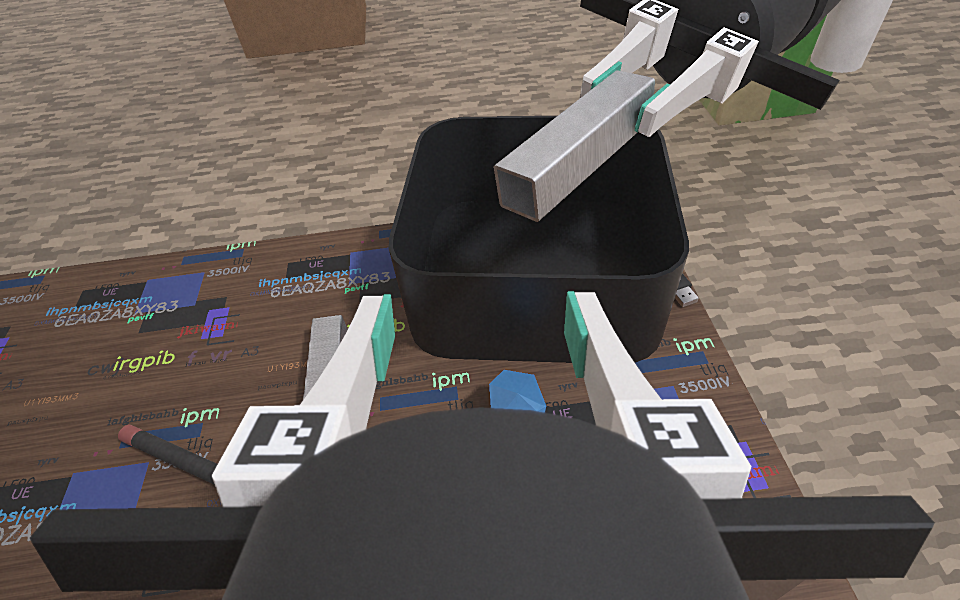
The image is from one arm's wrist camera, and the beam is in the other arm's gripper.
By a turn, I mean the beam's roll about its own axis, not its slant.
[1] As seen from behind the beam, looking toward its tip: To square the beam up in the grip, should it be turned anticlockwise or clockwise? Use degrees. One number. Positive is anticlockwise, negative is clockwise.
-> 13

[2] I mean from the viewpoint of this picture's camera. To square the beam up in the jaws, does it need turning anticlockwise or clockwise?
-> Clockwise
